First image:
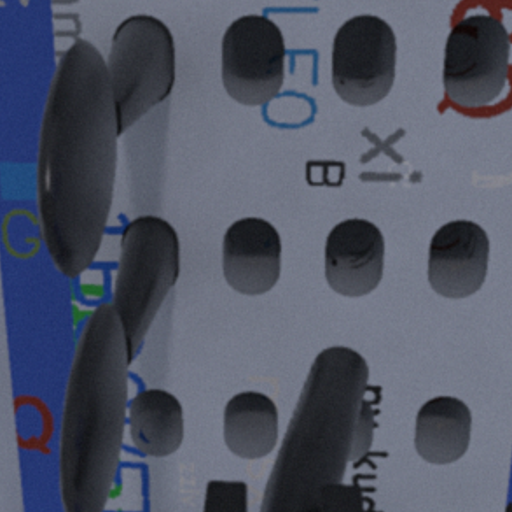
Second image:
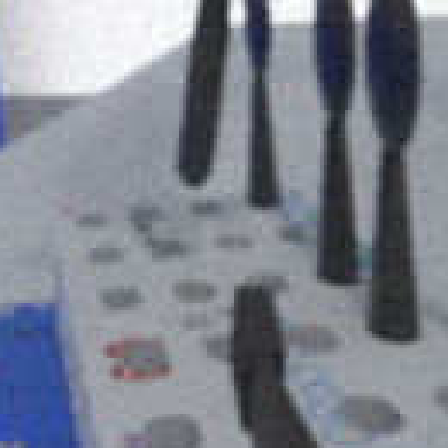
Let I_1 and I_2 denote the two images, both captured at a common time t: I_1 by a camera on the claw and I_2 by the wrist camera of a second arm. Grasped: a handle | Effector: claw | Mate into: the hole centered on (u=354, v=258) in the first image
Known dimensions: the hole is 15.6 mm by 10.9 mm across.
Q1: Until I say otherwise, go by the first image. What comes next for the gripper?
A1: Swing the handle's tail end 9 degrees right and 4 degrees away from the camera, pivoting on its leading end. Turn it 19 degrees counterclockwise, as seen from its tail end. Shift the handle 5 mm right and 11 mm toward the camera. Then guide it straight in.
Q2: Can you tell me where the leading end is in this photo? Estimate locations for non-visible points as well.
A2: (337, 375)
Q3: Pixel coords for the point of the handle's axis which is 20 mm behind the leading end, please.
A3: (321, 426)
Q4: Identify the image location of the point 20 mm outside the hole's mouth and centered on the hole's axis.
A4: (359, 300)
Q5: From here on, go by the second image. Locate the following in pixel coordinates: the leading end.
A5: (193, 182)
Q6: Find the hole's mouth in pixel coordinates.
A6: (194, 291)
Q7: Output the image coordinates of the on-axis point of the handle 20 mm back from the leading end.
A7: (202, 109)
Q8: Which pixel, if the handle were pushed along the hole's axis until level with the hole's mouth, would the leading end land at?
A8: (198, 275)
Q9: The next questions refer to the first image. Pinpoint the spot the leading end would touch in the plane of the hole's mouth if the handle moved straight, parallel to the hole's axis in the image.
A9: (333, 314)
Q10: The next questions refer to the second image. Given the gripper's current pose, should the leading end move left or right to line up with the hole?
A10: Left
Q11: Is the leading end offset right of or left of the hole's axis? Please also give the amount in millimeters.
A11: 1 mm right
